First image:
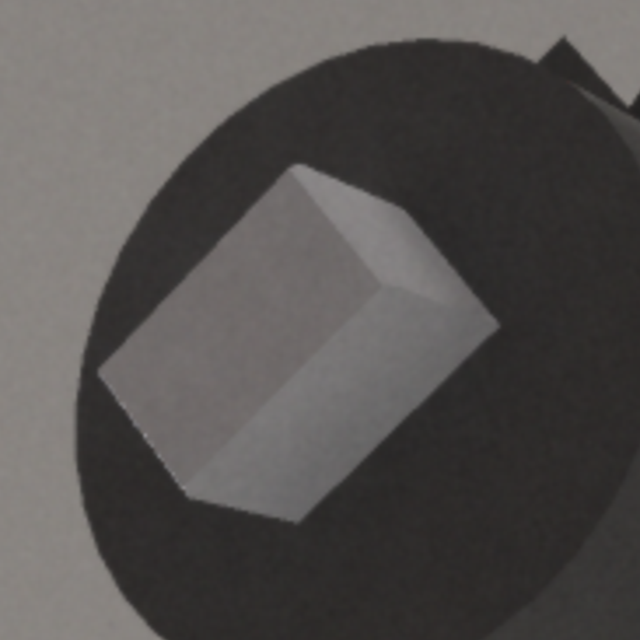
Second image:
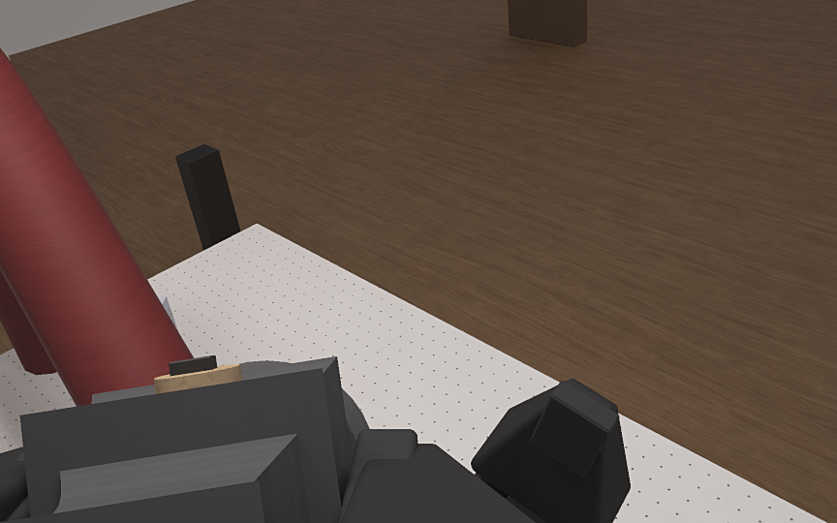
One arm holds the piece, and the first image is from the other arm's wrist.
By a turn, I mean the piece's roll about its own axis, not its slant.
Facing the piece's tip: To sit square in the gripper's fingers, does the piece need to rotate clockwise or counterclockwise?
counterclockwise
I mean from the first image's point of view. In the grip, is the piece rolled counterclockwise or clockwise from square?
clockwise
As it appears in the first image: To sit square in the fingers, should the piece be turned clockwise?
no
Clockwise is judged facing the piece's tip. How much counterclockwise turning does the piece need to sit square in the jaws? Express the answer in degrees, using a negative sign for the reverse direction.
8
